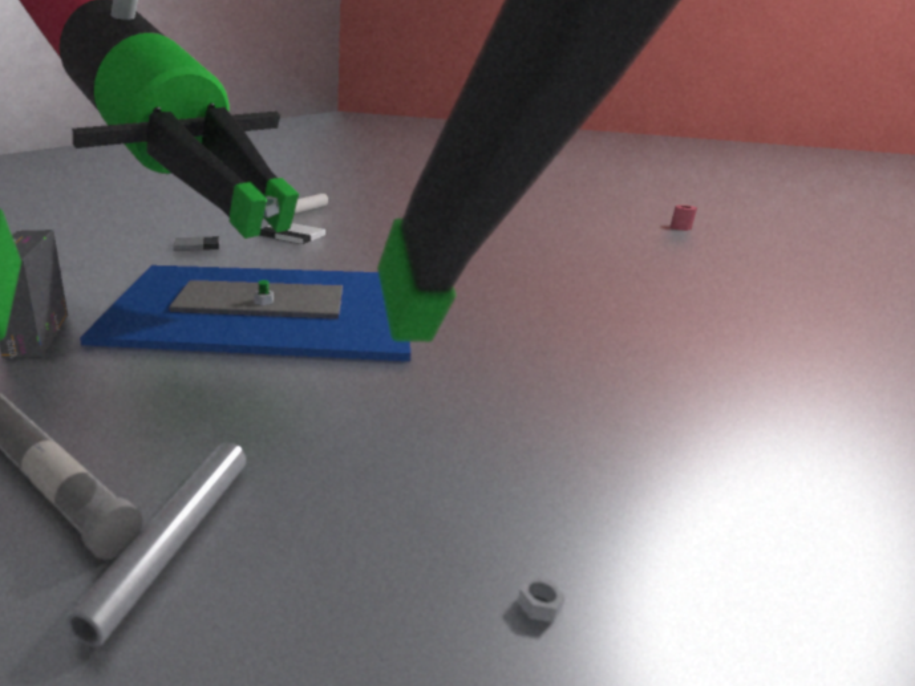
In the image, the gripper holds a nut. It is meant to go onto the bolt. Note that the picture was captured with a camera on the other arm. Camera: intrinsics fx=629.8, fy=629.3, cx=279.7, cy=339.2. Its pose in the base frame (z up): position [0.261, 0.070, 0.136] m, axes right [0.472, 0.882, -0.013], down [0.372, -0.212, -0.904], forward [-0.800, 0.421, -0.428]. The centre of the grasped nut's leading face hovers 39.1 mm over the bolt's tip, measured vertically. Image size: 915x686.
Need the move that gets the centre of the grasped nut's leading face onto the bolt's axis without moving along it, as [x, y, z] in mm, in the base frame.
[-6.4, -1.0, 0.0]
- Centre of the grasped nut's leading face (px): (269, 211)
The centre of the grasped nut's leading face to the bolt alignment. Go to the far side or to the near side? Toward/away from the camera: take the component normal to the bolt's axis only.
Far side
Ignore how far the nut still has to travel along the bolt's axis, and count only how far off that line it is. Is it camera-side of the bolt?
Yes.
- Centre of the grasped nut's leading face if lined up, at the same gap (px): (261, 208)
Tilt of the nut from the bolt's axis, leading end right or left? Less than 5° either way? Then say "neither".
Right
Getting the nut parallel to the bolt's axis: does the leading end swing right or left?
Left
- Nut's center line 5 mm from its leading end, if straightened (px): (269, 201)
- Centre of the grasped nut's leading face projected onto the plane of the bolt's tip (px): (270, 285)
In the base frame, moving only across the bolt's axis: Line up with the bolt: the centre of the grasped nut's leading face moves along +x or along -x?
-x
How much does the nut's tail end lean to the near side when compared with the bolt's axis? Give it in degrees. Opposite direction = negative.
17.8
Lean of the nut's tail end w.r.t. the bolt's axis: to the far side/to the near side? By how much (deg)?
Near side, 17.8°
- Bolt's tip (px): (263, 281)
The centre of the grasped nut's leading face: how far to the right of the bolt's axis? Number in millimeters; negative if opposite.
3.8
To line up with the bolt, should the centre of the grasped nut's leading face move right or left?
Left
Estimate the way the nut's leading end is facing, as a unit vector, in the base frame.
[-0.17, 0.32, -0.93]
